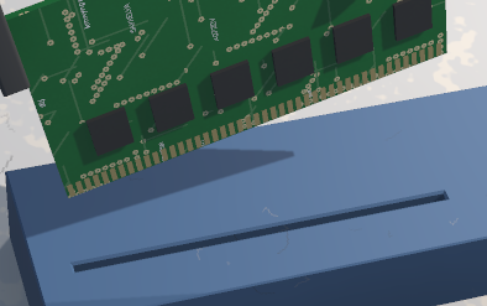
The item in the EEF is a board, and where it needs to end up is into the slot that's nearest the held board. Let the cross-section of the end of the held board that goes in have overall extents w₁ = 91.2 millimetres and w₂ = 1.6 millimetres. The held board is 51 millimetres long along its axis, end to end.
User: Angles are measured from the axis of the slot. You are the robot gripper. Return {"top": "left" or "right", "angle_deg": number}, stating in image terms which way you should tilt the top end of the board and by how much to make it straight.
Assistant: {"top": "right", "angle_deg": 14}
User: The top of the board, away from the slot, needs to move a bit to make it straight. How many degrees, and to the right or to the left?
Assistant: 14° to the right
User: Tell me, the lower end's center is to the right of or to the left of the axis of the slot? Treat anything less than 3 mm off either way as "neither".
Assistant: left
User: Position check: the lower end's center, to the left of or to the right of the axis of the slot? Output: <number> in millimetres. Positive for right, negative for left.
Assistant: -5
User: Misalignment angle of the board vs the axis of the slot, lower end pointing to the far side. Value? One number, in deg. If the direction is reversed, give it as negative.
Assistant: -1
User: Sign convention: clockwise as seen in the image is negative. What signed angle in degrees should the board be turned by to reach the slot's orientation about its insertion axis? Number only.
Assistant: -4
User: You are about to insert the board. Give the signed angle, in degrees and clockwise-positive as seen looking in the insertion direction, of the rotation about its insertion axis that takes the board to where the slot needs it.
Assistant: +4°
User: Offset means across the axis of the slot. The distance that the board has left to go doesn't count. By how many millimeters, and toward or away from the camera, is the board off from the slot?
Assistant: 10 mm away from the camera.
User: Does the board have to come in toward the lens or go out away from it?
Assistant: in
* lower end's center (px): (258, 123)
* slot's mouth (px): (264, 230)
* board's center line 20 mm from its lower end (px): (246, 56)
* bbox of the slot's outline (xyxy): [81, 193, 438, 269]
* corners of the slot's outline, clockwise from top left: (81, 262), (435, 193), (438, 199), (83, 269)
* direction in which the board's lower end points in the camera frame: [0.16, 0.57, 0.81]
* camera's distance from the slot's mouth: 33.4 cm
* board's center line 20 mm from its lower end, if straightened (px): (268, 58)
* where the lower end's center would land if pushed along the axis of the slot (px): (247, 194)
